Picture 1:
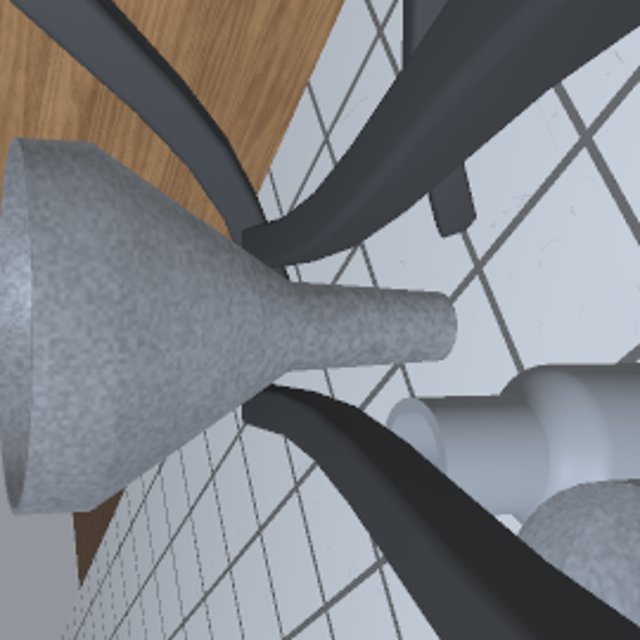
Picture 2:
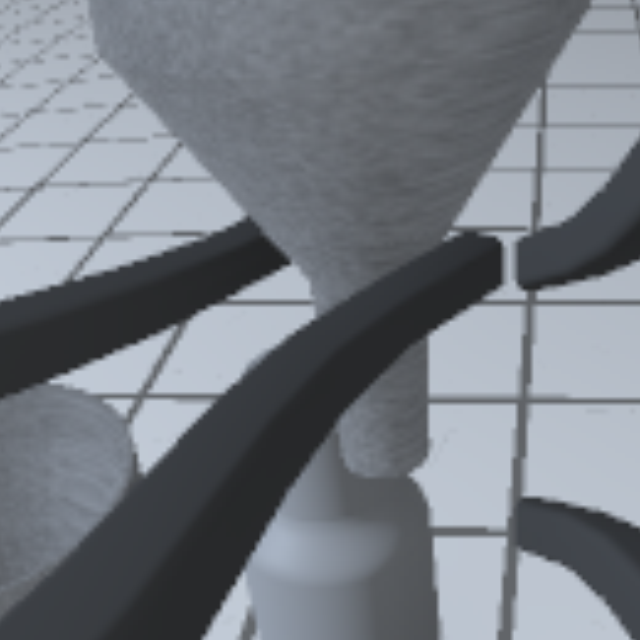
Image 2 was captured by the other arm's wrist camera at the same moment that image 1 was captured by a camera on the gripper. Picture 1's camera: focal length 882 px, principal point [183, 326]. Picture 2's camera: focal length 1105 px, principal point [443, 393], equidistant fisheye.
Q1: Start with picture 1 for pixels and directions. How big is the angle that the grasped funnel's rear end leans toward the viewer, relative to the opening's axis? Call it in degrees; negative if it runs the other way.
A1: 0
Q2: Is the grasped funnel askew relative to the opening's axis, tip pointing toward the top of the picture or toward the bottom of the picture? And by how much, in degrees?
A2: 0 degrees
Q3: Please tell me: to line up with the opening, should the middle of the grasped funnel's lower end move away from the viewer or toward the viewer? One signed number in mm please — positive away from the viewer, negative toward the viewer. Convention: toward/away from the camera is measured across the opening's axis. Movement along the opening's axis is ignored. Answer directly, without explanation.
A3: 10
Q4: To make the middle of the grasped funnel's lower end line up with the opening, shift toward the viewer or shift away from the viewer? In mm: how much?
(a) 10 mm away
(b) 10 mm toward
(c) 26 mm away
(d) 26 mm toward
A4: a
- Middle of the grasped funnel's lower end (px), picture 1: [437, 326]
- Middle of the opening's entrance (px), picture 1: [412, 458]
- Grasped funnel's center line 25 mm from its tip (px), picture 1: [293, 326]
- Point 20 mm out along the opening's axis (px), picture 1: [303, 463]
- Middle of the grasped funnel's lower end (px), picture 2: [386, 452]
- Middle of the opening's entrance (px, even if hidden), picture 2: [310, 373]
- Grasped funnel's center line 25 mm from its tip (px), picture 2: [368, 278]
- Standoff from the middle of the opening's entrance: 1 mm
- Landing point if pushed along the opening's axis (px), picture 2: [386, 455]
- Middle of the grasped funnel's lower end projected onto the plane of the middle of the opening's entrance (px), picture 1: [440, 326]
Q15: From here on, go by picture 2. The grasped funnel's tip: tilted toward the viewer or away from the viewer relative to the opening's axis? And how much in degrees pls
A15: 0 degrees
